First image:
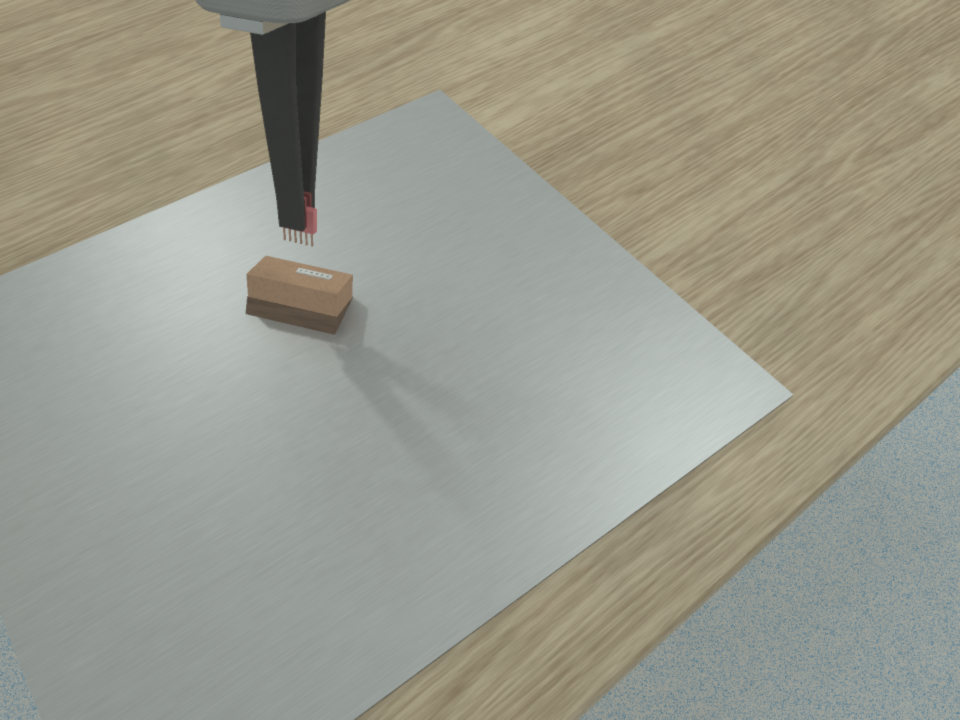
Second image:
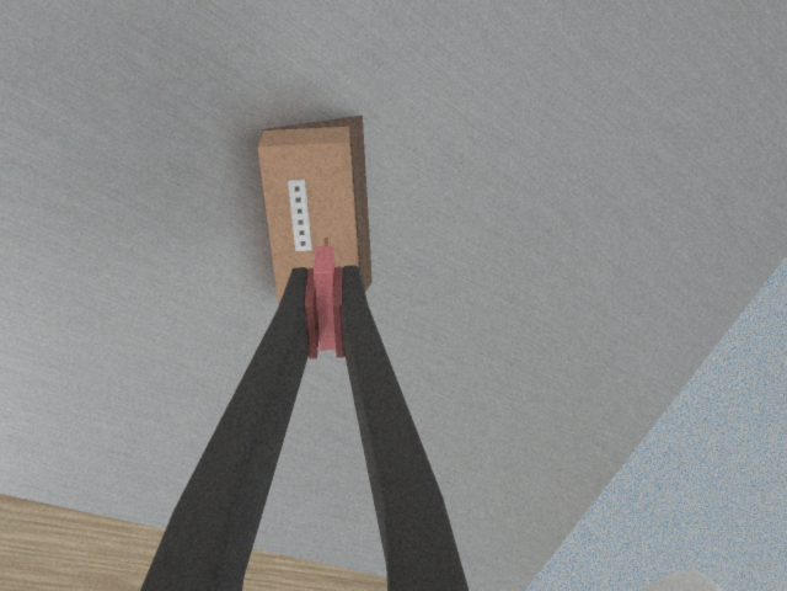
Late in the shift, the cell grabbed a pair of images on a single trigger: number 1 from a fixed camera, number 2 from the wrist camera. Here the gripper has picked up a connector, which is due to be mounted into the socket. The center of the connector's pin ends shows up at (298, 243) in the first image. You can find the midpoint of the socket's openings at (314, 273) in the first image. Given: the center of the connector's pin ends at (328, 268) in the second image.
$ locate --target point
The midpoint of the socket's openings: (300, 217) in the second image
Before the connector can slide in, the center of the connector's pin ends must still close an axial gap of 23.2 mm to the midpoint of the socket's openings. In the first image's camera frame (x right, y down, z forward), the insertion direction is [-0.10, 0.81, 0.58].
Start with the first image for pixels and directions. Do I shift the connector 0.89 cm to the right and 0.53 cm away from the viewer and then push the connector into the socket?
Yes. It's already straight, so go ahead.
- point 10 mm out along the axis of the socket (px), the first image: (313, 258)
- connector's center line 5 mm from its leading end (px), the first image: (298, 235)
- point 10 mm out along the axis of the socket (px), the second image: (297, 230)
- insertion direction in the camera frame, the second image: [-0.05, -0.48, 0.88]
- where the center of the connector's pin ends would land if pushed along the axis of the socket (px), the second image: (330, 233)
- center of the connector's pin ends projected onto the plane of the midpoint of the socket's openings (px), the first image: (299, 277)
